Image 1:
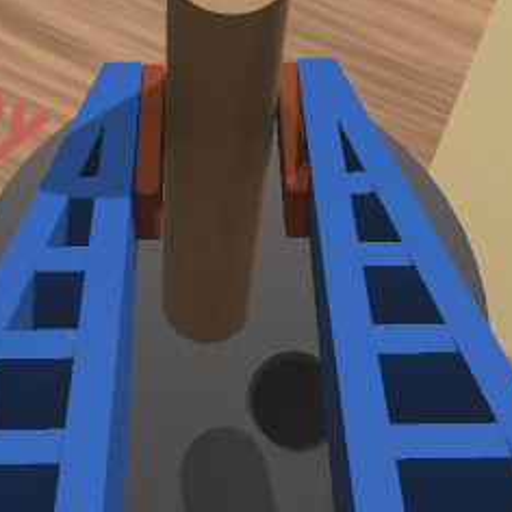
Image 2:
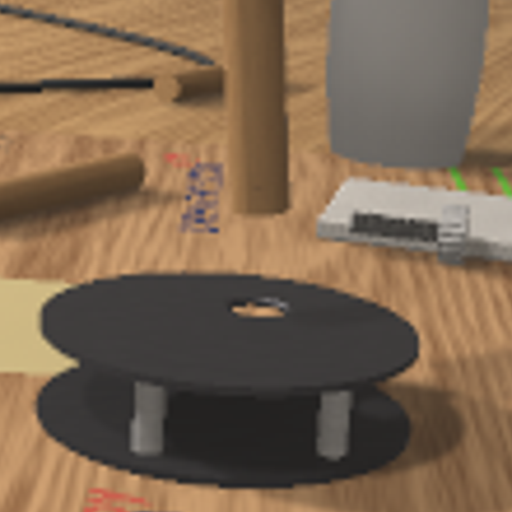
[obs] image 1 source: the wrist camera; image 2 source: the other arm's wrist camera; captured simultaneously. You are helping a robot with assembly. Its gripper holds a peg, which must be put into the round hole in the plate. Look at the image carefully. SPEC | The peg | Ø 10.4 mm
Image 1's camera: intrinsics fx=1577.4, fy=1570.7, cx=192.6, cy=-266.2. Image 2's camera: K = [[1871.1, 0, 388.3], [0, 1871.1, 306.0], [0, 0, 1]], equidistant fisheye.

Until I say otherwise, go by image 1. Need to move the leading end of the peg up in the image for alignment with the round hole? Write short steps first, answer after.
Bottom at x=207, y=298, round hole at x=295, y=401
Gap along the axis ≈ 21.2 mm
Pushed straight in, it lands at x=208, y=348
Its miss has a component of 52.9 px up in the image
Scale that way ≈ 8.44 px/mm
Offset = 52.9 / 8.44 = 6.3 mm
Answer: no

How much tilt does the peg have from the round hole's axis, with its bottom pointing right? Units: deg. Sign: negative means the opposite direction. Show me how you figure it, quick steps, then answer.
Bottom at x=207, y=298
50 mm back along its center line: x=222, y=72
If it were straight, that would be at x=203, y=130
The difference has a component of 19.7 px right
At about 11.18 px/mm, that's 19.7 / 11.18 = 1.8 mm
Its tail end leans asin(1.8 / 50) = 2° that way, so its bottom points left
Answer: -2

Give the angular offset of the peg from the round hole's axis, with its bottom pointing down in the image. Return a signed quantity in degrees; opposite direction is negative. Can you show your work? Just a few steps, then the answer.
Bottom at x=207, y=298
50 mm back along its center line: x=222, y=72
If it were straight, that would be at x=203, y=130
The difference has a component of 59.0 px up in the image
At about 10.53 px/mm, that's 59.0 / 10.53 = 5.6 mm
Its tail end leans asin(5.6 / 50) = 6° that way, so its bottom points down in the image
Answer: 6

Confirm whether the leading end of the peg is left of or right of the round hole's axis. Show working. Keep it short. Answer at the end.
Bottom at x=207, y=298, round hole at x=295, y=401
Gap along the axis ≈ 21.2 mm
Pushed straight in, it lands at x=208, y=348
Its miss has a component of 85.9 px left
Scale that way ≈ 8.09 px/mm
Offset = 85.9 / 8.09 = 10.6 mm
Answer: left

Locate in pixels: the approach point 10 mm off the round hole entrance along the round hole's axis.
x=298, y=380

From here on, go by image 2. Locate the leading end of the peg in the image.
x=260, y=208

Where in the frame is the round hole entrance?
x=257, y=306

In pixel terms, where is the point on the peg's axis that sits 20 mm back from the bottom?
x=256, y=95

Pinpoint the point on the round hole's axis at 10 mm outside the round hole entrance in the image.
x=261, y=253

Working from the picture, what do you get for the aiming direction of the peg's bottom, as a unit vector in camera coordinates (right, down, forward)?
[0.02, 0.95, 0.30]

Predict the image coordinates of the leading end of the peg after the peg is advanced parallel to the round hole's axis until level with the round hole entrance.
x=251, y=325
